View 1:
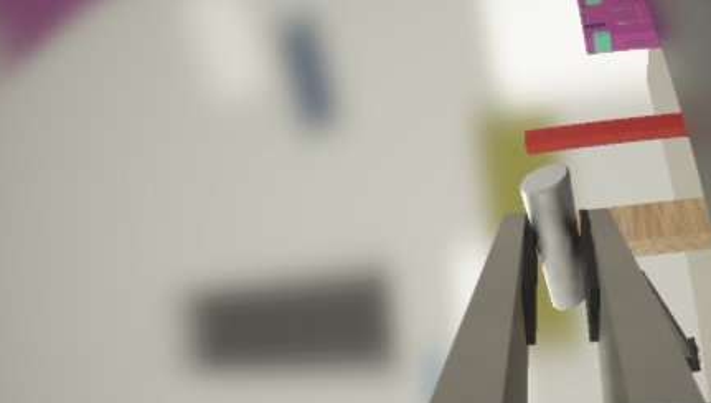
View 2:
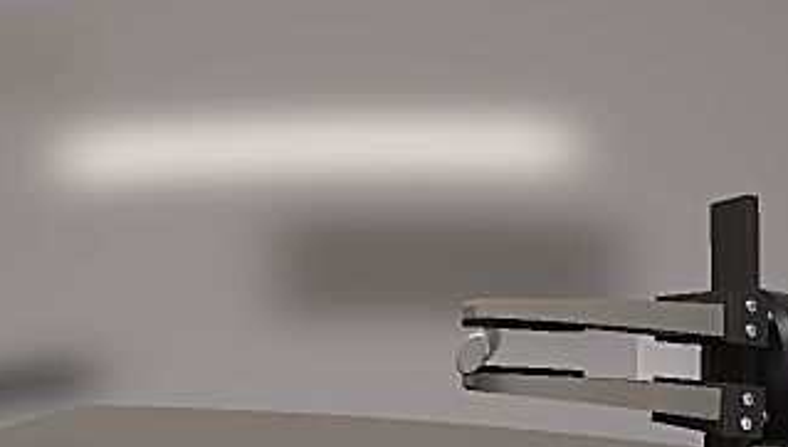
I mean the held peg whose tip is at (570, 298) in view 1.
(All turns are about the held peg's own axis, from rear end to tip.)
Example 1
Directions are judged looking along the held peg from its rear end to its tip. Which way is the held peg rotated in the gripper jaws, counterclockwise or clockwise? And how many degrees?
counterclockwise, 26.4 deg

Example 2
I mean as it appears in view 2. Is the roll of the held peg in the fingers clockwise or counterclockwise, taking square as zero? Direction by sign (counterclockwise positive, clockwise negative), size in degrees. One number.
-26.4
